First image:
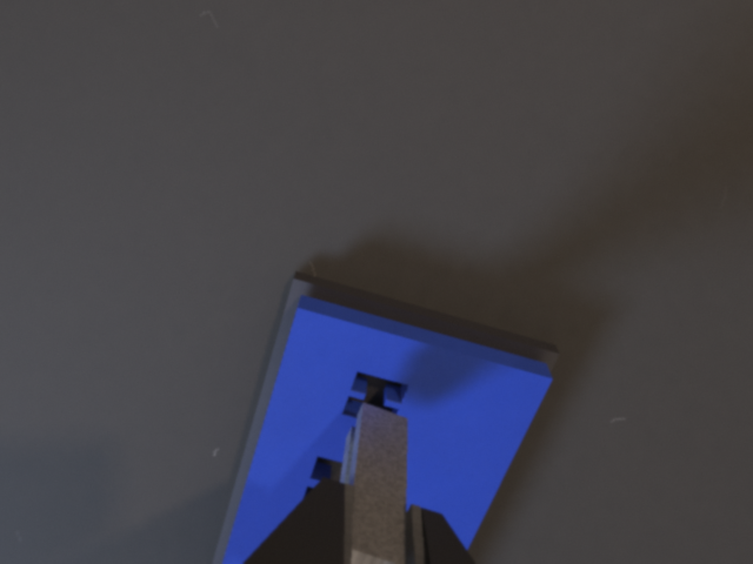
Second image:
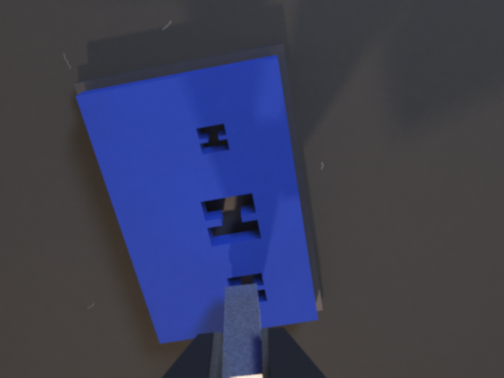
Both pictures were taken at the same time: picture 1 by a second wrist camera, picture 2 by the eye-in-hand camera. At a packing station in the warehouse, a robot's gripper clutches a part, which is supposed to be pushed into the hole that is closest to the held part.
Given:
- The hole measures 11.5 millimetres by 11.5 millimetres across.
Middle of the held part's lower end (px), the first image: [376, 428]
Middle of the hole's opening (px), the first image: [375, 400]
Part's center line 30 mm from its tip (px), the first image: [367, 538]
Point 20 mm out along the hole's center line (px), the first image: [373, 460]
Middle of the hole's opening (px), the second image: [247, 290]
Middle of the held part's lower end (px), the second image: [242, 298]
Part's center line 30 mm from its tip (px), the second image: [244, 367]
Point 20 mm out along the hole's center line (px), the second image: [247, 331]
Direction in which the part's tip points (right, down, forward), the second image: [-0.04, -0.37, 0.93]
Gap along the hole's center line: 6.9 mm
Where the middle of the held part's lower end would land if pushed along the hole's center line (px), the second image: [242, 285]
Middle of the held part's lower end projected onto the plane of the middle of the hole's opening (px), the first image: [377, 408]
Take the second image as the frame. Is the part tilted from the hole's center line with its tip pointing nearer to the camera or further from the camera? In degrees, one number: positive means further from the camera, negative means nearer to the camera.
2
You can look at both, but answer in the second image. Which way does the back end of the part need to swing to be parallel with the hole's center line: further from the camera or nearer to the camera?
Further
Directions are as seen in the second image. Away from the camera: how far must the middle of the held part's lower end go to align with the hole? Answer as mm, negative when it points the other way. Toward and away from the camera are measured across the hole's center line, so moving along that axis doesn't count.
1.9
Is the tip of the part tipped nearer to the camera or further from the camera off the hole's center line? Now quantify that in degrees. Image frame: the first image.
Nearer, 1°
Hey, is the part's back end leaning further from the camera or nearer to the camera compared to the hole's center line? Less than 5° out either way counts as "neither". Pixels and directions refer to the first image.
neither
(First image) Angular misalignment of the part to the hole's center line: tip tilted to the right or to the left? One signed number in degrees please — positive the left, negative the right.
-2
